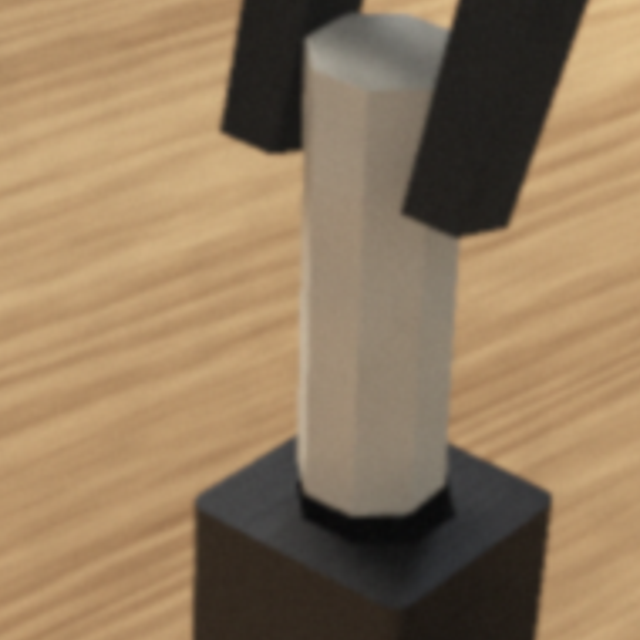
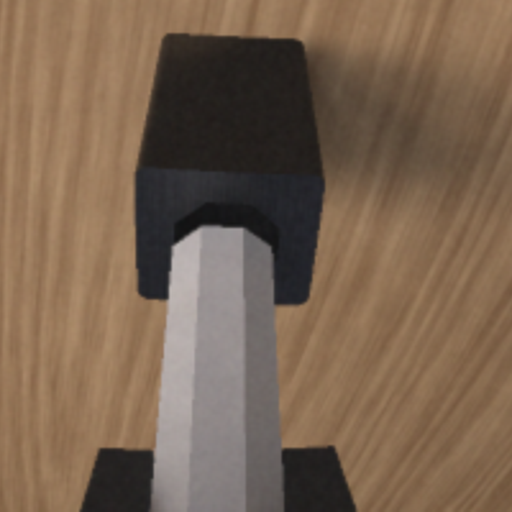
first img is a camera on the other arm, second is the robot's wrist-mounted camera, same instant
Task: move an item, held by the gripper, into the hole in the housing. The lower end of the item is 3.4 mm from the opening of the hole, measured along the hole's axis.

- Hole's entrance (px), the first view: (376, 498)
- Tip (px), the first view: (370, 475)
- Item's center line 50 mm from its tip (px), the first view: (386, 89)
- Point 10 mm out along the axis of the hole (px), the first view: (381, 427)
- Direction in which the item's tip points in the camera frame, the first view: [-0.07, 0.79, 0.61]
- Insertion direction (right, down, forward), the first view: [-0.10, 0.82, 0.57]
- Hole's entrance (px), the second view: (226, 243)
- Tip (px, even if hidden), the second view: (222, 258)
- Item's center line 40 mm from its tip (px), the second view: (218, 463)
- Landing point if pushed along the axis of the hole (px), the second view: (222, 245)
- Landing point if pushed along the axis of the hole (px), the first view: (369, 499)
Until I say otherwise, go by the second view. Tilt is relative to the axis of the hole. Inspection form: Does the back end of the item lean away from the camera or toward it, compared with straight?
The back end leans 3° away from the camera.
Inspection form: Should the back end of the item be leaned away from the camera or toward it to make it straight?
The back end should be leaned 3° toward the camera.
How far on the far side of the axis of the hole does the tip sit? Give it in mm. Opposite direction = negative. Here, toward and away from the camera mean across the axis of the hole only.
1
